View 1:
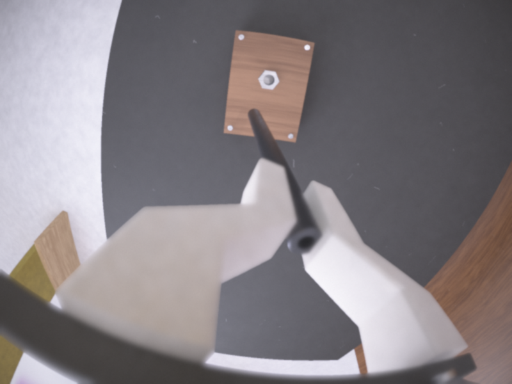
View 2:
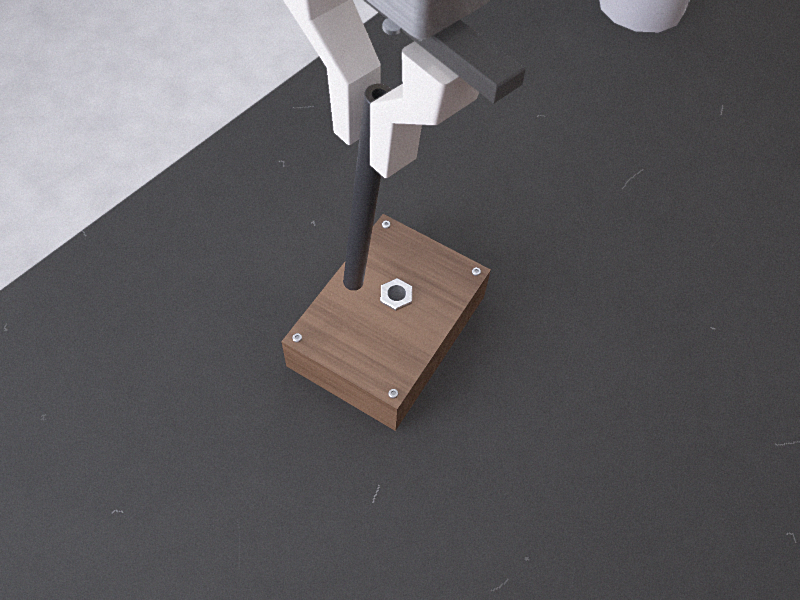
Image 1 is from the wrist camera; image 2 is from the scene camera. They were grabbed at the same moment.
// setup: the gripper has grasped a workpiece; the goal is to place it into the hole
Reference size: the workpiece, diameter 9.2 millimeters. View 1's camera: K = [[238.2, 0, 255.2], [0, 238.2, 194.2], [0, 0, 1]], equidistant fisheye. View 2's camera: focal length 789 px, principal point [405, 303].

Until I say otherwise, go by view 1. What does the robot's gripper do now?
Tilt the workpiece's tail end 6° left and 3° up in the image, pivoting on its tip. Move the workpiece 12.1 mm right and 23.2 mm up in the image. Then slide it straight in.
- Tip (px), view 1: [254, 114]
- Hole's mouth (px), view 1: [269, 79]
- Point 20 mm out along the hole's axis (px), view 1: [270, 81]
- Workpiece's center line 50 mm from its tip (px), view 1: [264, 138]
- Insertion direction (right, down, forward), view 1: [0.00, -0.51, 0.86]
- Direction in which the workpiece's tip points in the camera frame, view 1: [-0.11, -0.55, 0.83]
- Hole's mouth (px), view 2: [396, 293]
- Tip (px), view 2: [353, 281]
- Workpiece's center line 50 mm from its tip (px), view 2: [361, 223]
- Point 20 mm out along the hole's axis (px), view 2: [398, 271]
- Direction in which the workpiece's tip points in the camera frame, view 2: [-0.12, 0.43, 0.90]
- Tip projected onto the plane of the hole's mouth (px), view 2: [354, 320]
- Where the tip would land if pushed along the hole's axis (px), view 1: [254, 106]
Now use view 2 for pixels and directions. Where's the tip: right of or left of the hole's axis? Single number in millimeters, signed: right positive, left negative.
-20.5
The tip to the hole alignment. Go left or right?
Right
